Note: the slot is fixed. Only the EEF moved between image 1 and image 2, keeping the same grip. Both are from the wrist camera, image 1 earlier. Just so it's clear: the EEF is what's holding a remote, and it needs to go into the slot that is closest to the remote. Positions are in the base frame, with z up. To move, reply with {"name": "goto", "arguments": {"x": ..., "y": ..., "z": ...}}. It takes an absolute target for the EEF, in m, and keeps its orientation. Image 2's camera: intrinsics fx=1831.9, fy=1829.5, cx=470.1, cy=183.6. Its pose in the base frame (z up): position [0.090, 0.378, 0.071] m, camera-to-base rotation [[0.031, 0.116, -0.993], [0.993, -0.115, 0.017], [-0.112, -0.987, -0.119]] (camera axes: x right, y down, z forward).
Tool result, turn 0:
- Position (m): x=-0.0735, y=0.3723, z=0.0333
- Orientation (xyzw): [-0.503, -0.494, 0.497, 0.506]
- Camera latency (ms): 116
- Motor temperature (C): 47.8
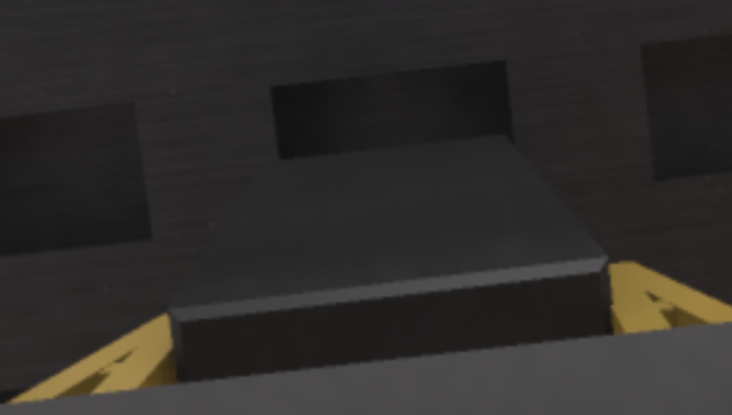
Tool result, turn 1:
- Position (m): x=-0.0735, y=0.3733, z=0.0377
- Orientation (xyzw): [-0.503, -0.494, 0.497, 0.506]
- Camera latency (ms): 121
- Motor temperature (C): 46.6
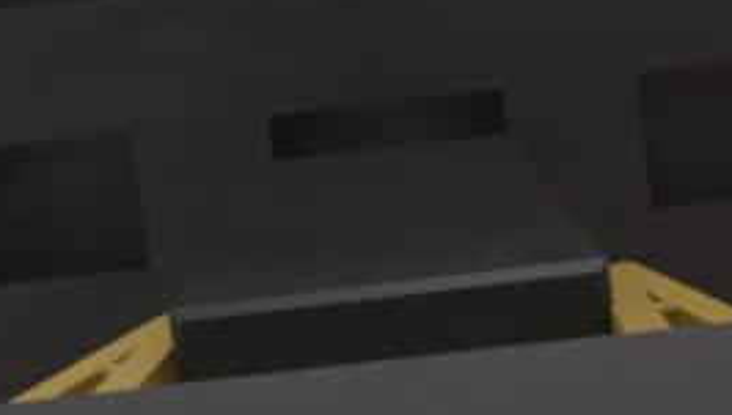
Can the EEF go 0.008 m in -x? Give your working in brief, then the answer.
Now at x=-0.0735, y=0.3733, z=0.0377
Move by x=-0.0080, y=0.0000, z=0.0000
x: -0.0735 - 0.0080 = -0.0815
y: 0.3733 + 0.0000 = 0.3733
z: 0.0377 + 0.0000 = 0.0377
So: {"name": "goto", "arguments": {"x": -0.0815, "y": 0.3733, "z": 0.0377}}
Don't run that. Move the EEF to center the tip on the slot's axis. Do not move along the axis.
{"name": "goto", "arguments": {"x": -0.0735, "y": 0.3735, "z": 0.0408}}
